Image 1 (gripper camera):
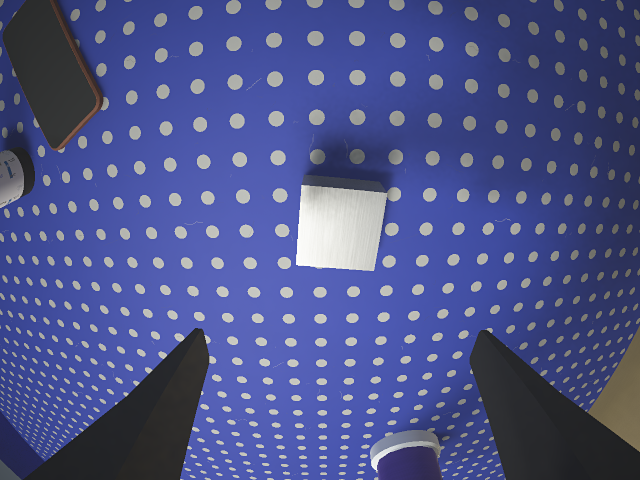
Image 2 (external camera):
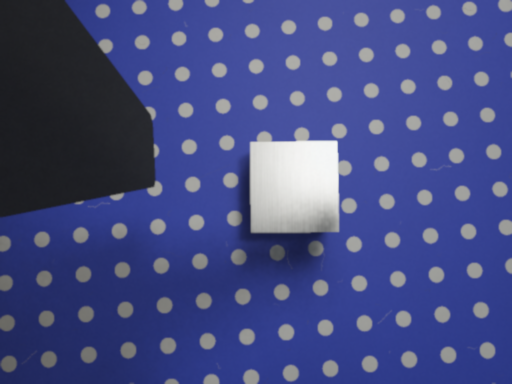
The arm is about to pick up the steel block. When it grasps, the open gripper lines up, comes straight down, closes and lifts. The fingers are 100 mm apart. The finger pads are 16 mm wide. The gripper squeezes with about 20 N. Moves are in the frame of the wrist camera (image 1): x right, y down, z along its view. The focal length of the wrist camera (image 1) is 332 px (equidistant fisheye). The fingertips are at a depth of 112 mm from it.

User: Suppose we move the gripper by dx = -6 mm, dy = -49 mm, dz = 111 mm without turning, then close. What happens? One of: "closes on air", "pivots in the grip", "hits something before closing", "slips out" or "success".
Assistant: success
